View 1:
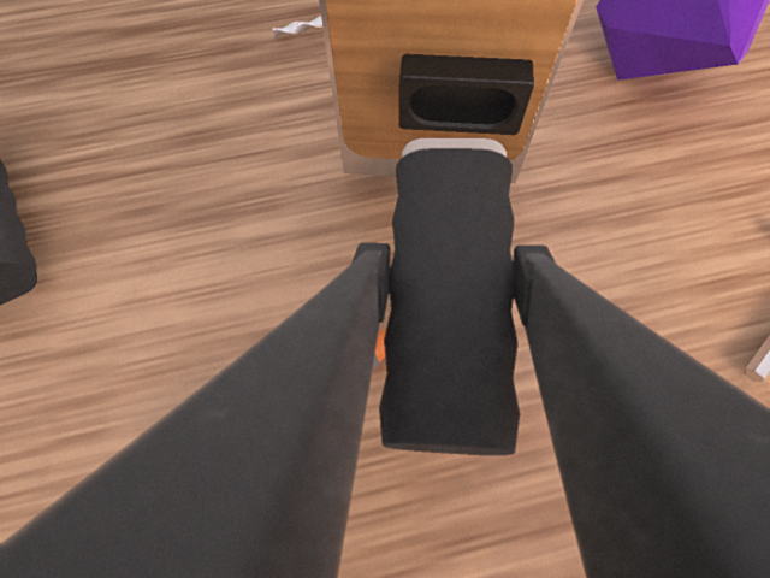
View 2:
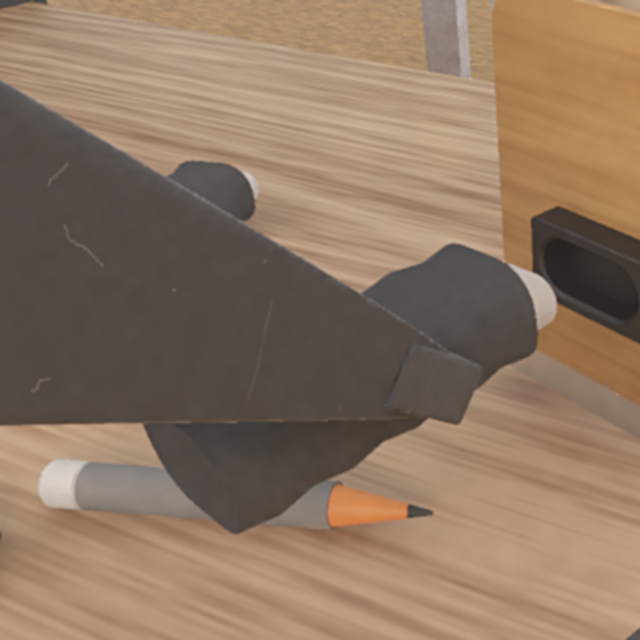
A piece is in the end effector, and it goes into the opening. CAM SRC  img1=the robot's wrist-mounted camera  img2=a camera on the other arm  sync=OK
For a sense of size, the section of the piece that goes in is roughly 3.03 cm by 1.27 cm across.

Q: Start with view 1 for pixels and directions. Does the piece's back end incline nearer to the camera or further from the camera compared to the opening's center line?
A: further

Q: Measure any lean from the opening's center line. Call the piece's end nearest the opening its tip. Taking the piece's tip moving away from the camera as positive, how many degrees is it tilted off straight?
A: -2.4°

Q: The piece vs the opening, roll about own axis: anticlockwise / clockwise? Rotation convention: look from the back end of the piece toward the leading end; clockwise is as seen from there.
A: anticlockwise

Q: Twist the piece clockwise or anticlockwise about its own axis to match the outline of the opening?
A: clockwise

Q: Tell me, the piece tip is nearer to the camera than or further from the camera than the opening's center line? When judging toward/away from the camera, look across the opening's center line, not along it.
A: nearer

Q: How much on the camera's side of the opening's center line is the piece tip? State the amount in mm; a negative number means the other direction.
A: 6.9

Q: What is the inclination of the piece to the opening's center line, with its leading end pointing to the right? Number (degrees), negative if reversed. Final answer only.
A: -0.6

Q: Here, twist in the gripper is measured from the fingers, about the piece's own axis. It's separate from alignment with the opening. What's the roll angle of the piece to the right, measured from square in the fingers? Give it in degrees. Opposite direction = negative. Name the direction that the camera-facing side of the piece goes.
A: 0.0

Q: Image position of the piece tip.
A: [453, 151]

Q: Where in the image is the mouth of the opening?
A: [462, 108]

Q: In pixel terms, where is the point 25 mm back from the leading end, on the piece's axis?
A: [451, 227]

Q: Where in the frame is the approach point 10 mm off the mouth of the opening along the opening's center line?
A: [461, 132]

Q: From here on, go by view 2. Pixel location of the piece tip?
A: [513, 286]

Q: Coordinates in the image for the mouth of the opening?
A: [586, 280]

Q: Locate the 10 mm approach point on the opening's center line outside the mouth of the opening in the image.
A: [560, 294]

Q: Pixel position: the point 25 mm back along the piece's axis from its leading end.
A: [433, 331]

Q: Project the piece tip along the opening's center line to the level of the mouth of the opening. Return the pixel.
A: [578, 254]

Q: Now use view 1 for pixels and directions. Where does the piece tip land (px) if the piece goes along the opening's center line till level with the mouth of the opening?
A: [455, 91]

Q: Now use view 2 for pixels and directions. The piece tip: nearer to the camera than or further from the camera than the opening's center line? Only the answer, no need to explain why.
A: nearer

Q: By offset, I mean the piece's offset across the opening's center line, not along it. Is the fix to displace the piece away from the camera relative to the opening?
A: Yes

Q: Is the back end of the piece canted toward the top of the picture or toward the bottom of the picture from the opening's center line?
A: down

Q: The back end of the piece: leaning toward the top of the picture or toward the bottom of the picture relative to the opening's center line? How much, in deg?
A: 2.3° down
